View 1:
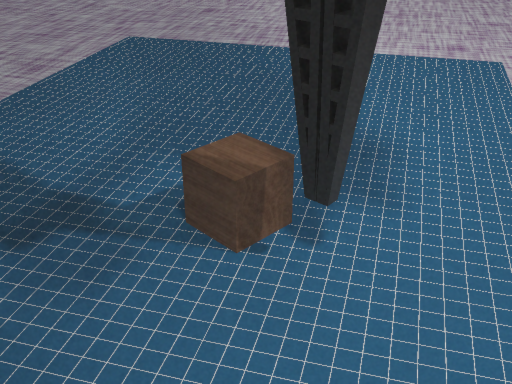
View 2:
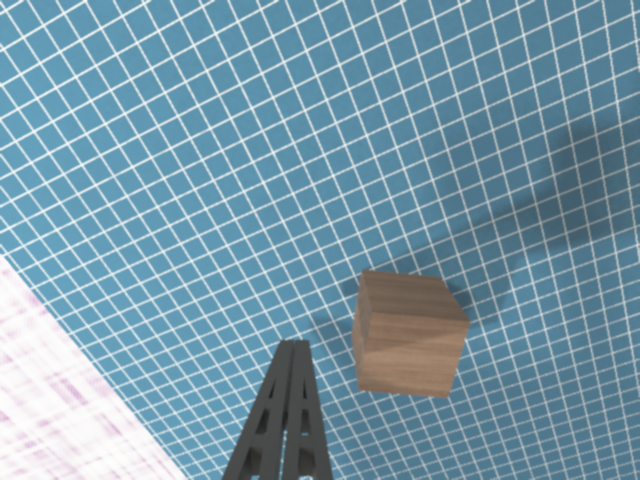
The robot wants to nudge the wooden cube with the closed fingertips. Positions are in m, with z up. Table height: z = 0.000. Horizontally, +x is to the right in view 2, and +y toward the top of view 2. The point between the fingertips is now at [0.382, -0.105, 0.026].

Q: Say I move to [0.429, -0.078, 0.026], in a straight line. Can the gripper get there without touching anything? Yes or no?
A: No

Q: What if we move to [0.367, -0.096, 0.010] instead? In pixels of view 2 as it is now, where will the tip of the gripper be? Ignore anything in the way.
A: [255, 301]

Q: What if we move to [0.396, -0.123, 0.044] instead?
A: [334, 432]

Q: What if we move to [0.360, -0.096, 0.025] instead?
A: [228, 325]
